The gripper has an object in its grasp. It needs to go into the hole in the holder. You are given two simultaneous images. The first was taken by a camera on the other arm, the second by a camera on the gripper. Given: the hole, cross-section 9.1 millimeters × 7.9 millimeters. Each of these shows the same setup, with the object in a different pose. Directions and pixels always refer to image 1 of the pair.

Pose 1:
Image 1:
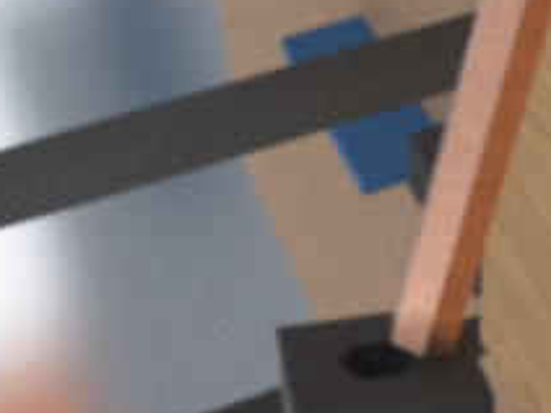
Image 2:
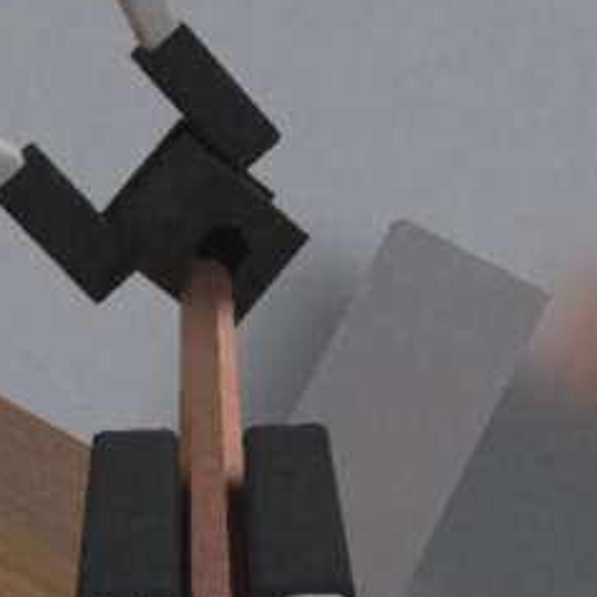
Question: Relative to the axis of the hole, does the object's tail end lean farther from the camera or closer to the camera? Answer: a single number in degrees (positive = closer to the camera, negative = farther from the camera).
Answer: -4
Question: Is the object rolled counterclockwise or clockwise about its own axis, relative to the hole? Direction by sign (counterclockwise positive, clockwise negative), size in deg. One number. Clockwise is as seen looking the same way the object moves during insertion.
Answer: 20
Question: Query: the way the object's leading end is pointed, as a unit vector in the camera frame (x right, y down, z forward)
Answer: [-0.25, 0.93, 0.28]

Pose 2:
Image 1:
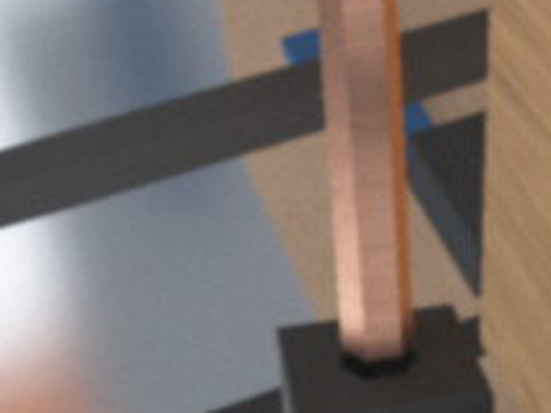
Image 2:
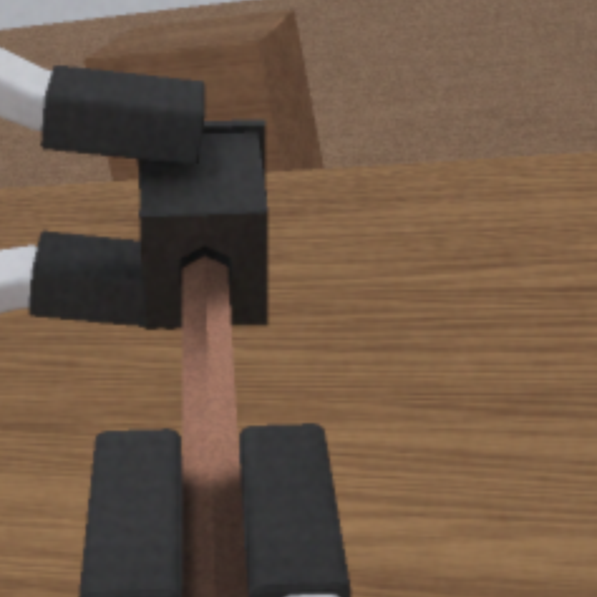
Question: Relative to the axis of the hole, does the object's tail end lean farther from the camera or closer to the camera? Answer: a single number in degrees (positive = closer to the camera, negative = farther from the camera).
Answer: 0
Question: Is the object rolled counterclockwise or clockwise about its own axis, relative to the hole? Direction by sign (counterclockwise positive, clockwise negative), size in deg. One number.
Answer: 0
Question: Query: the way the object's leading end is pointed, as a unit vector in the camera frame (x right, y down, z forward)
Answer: [0.05, 0.93, 0.37]

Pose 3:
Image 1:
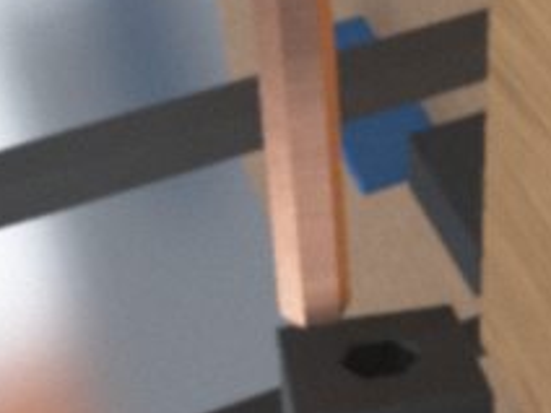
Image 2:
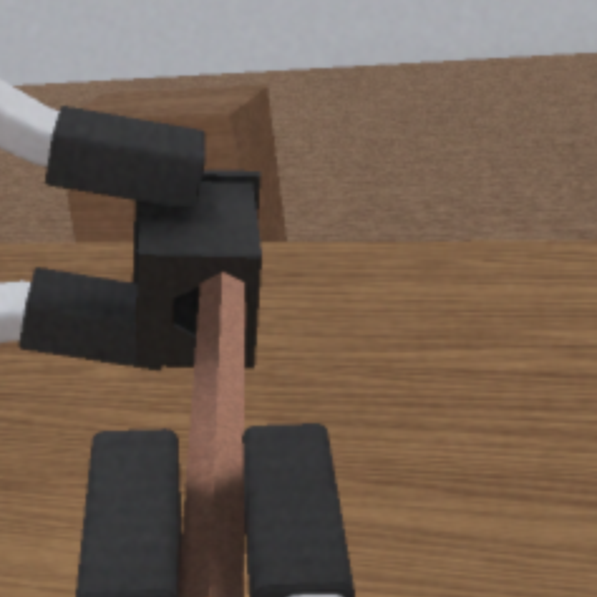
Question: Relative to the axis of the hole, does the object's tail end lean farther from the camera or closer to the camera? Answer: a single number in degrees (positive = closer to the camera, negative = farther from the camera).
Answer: 3
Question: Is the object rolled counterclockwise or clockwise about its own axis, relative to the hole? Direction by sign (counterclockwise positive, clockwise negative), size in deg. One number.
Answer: 4
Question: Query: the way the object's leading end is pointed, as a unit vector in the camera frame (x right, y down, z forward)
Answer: [0.04, 0.91, 0.41]

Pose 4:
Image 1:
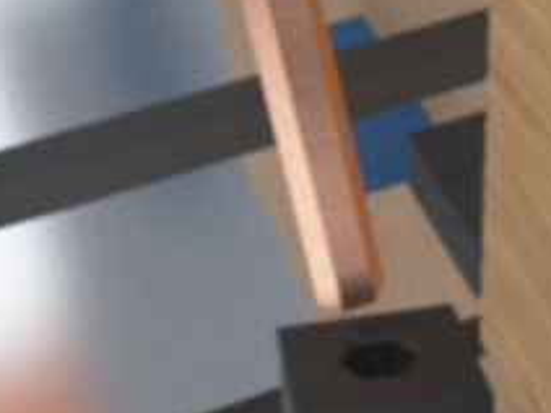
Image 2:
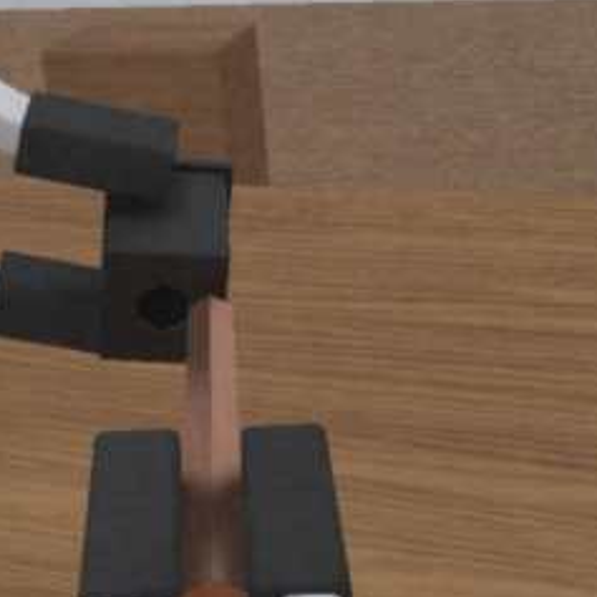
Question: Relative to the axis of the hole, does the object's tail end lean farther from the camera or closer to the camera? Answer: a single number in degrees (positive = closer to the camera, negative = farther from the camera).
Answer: 3
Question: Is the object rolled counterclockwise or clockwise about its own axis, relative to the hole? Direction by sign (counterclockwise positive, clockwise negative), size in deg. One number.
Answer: 6
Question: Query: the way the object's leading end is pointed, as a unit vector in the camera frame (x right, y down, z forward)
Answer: [0.19, 0.89, 0.41]
